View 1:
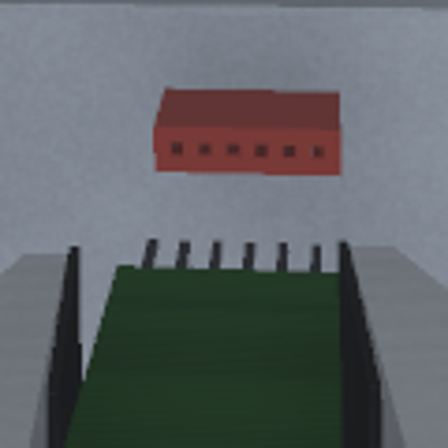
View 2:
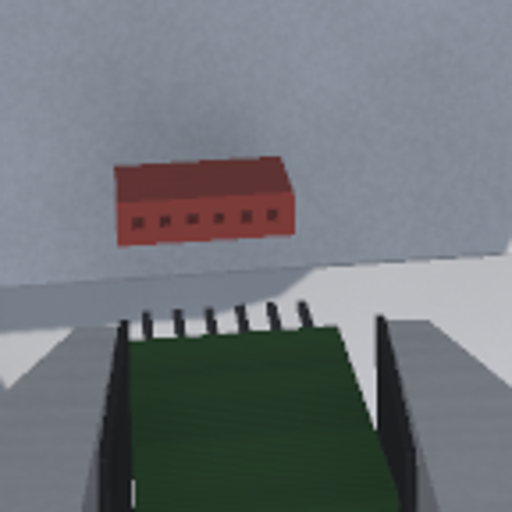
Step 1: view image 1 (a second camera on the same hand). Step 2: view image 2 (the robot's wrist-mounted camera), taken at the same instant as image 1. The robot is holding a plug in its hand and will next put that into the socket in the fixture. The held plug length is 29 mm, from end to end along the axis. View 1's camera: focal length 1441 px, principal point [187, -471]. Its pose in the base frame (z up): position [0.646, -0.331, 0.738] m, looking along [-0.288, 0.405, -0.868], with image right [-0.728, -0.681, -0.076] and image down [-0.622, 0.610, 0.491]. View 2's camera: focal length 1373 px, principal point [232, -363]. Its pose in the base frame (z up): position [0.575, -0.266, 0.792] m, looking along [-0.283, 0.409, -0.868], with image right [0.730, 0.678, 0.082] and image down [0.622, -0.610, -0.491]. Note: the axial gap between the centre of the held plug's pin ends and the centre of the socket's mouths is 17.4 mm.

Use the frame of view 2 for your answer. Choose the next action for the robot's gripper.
It's lined up and straight, so push it straight in.
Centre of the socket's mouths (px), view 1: [246, 151]
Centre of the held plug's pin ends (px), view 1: [234, 246]
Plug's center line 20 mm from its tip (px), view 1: [213, 399]
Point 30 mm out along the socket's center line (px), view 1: [221, 335]
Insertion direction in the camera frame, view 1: [0.10, 0.01, 1.00]
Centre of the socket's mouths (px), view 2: [206, 219]
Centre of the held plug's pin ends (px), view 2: [224, 310]
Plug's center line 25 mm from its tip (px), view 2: [263, 505]
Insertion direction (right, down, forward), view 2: [-0.11, -0.01, 0.99]
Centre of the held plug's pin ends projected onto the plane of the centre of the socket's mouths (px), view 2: [206, 219]
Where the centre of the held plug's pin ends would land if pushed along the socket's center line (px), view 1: [247, 151]
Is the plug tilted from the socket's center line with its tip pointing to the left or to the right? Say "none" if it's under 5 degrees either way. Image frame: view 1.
none
